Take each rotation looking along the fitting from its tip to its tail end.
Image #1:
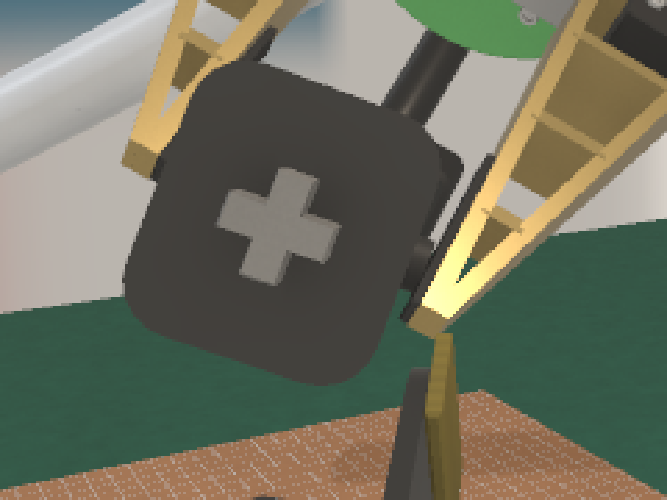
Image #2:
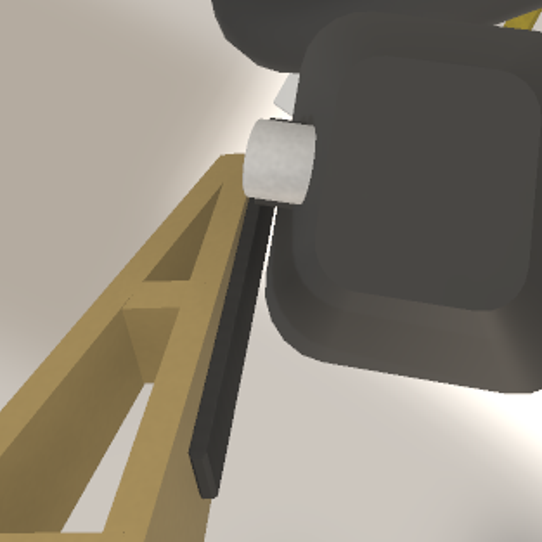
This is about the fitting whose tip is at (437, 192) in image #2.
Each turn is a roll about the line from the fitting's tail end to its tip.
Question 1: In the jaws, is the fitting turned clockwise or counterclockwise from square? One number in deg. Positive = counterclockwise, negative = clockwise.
10
